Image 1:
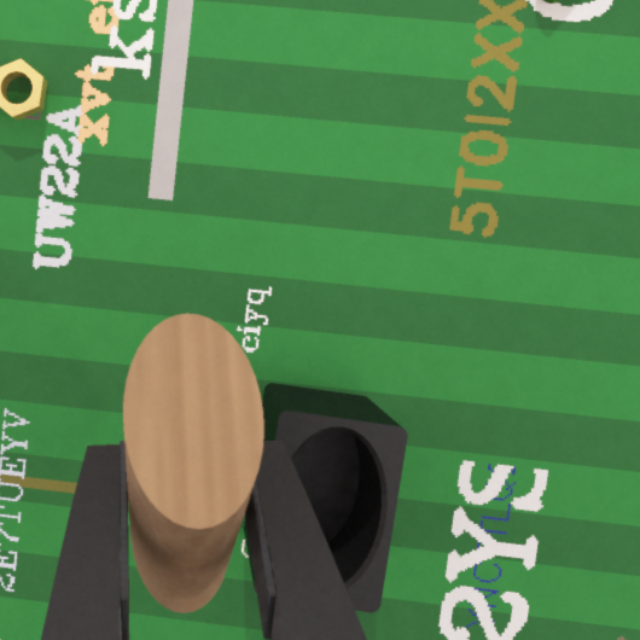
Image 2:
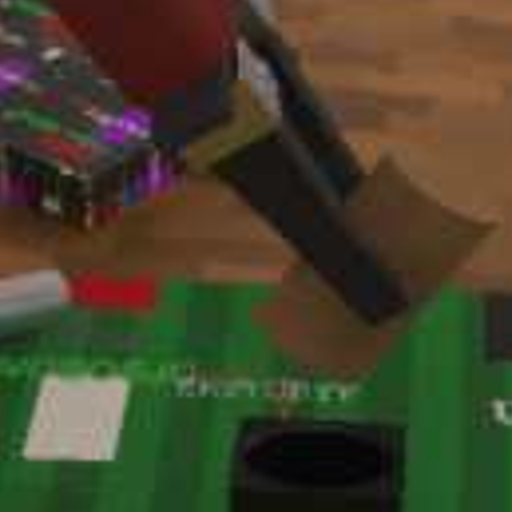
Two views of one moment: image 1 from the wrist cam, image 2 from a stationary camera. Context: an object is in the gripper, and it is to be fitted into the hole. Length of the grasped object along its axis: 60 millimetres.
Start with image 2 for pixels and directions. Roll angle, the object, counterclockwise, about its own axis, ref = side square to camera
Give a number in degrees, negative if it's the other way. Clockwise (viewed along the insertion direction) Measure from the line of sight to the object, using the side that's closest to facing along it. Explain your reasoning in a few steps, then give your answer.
Across its leading end, its midline runs from (254, 316) to (365, 370)
Square to the camera, that would run from (259, 298) to (361, 388)
So it's rolled about 28° counterclockwise
Final answer: 28
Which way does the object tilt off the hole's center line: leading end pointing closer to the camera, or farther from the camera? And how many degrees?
1° farther
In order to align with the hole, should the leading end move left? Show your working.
Leading end at (310, 343), hole at (317, 455)
Gap along the axis ≈ 10.0 mm
Pushed straight in, it lands at (310, 375)
Its miss has a component of 8.6 px left
Scale that way ≈ 3.94 px/mm
Offset = 8.6 / 3.94 = 2.2 mm
Final answer: no
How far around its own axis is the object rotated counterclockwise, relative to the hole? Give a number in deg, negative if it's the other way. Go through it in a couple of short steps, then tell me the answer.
Across its leading end, its midline runs from (254, 316) to (365, 370)
Matched to the hole, that would run from (254, 308) to (365, 378)
So it's rolled about 10° counterclockwise
Final answer: 10
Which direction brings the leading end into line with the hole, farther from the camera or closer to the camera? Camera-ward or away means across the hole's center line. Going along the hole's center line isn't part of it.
closer
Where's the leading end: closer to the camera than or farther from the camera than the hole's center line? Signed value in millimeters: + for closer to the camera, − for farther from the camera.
-32.6
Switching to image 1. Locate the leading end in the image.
(180, 526)
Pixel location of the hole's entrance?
(329, 512)
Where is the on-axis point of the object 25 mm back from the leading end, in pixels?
(184, 488)
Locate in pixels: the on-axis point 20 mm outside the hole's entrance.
(345, 542)
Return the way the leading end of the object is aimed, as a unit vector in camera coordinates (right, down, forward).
[0.02, 0.50, 0.87]
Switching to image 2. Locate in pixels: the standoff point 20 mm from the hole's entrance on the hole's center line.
(318, 389)
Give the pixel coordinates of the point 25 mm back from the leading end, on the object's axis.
(366, 277)
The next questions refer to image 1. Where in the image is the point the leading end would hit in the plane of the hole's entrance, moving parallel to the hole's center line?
(181, 512)
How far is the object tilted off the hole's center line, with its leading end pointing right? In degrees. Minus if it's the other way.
-10
